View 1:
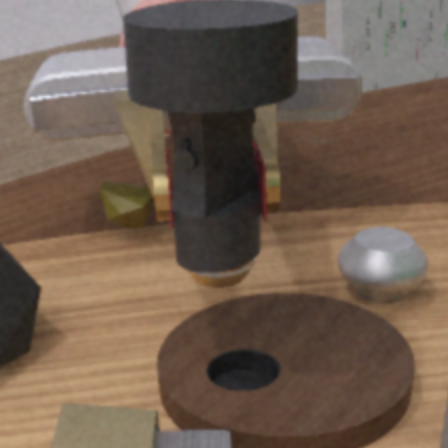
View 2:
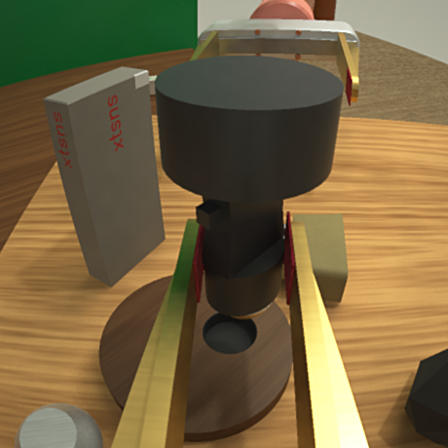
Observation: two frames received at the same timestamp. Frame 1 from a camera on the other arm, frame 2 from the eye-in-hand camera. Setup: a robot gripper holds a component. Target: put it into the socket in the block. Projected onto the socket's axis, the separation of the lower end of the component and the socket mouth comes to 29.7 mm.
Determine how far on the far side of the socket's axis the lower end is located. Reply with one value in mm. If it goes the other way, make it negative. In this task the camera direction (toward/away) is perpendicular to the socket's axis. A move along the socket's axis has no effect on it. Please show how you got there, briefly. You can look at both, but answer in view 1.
View 1: lower end at (219, 274), socket at (243, 369)
View 2: lower end at (243, 301), socket at (229, 331)
Let g be the gap along the axis, d the offset away from view 1's camera, and s the offset to the right in view 1
s ≈ -6.2 mm
In view 1 it looks 28.9 mm out along the axis: 0.83 g + 0.56 d + 0.01 s = 28.9
In view 2 it looks 10.7 mm out along the axis: 0.59 g - 0.8 d + 0.11 s = 10.7
Solving: g = 29.7 mm, d = 7.7 mm
Final answer: 7.7
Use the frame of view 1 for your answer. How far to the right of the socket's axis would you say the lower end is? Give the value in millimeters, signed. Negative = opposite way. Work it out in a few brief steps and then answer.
Lower end at (219, 274), socket at (243, 369)
Gap along the axis ≈ 29.7 mm
Pushed straight in, it lands at (223, 356)
Its miss has a component of 19.5 px left
Scale that way ≈ 3.15 px/mm
Offset = 19.5 / 3.15 = 6.2 mm
Final answer: -6.2
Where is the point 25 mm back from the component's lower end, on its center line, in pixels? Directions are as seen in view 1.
(216, 199)
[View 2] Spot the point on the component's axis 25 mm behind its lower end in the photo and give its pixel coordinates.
(244, 249)
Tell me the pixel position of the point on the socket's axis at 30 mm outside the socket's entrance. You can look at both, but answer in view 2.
(229, 283)
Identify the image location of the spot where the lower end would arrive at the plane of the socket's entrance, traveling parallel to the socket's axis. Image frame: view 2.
(242, 347)
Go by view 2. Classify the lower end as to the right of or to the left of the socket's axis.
right
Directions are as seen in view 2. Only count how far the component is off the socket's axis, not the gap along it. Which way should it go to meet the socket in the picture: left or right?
Left
